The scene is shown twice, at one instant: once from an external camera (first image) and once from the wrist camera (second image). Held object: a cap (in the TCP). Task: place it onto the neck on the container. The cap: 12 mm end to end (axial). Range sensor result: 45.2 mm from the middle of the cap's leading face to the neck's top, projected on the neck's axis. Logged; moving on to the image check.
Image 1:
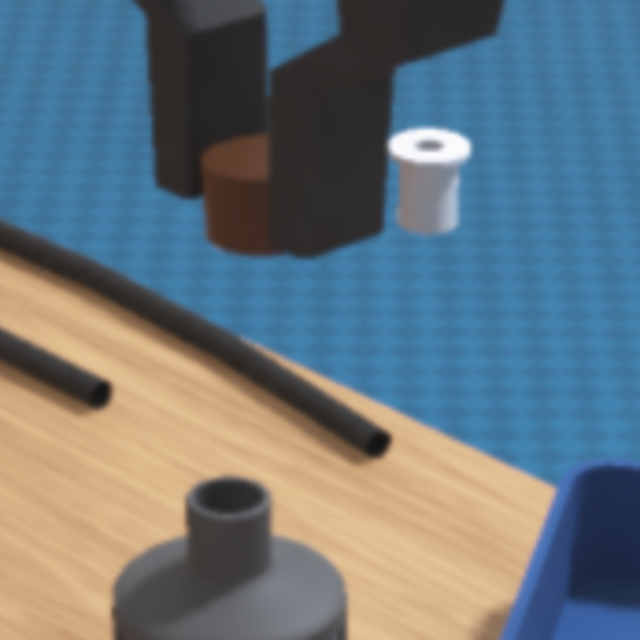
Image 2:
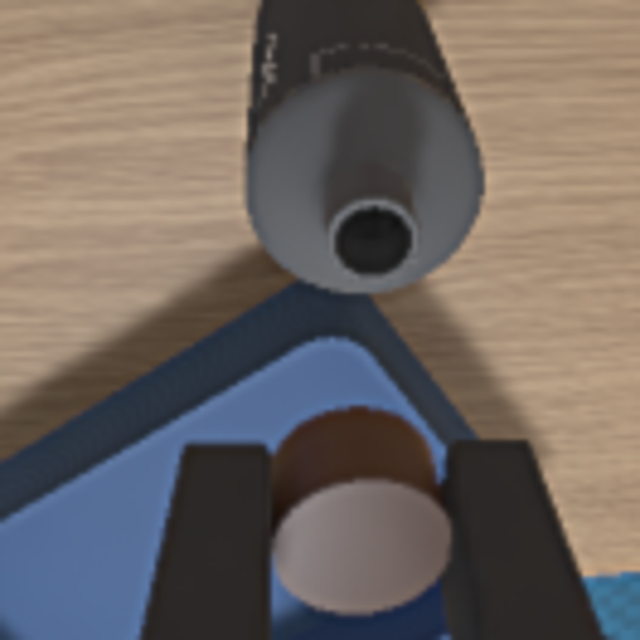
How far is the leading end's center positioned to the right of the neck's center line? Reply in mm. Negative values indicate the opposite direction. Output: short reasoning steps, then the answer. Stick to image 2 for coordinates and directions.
Leading end at x=351, y=472, neck at x=373, y=241
Gap along the axis ≈ 45.2 mm
Pushed straight on, it lands at x=334, y=260
Its miss has a component of 40.7 px to the left
Scale that way ≈ 7.3 px/mm
Offset = 40.7 / 7.3 = 5.6 mm
So: -5.6
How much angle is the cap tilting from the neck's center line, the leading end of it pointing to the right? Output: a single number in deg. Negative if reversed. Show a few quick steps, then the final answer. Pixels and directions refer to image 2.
Leading end at x=351, y=472
10 mm back along its center line: x=361, y=537
If it were straight, that would be at x=356, y=537
The difference has a component of 4.8 px to the right
At about 10.29 px/mm, that's 4.8 / 10.29 = 0.5 mm
Its tail end leans asin(0.5 / 10) = 3° that way, so its leading end points to the left
So: -3
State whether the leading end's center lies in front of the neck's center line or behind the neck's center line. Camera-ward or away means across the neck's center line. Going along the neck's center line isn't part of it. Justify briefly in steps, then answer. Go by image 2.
Image 2: leading end at x=351, y=472, neck at x=373, y=241
Image 1: leading end at x=264, y=233, neck at x=228, y=496
Let g be the gap along the axis, d the offset away from image 2's camera, and s the offset to the right in image 2
s ≈ -5.6 mm
In image 2 it looks 23.2 mm out along the axis: 0.48 g + 0.88 d + 0.03 s = 23.2
In image 1 it looks 38.1 mm out along the axis: 0.87 g + 0.36 d + 0.34 s = 38.1
Solving: g = 45.2 mm, d = 1.9 mm
So: Behind
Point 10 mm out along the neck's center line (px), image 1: x=228, y=438
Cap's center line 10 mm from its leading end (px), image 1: x=262, y=169
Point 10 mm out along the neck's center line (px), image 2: x=378, y=278
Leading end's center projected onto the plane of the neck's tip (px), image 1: x=265, y=503
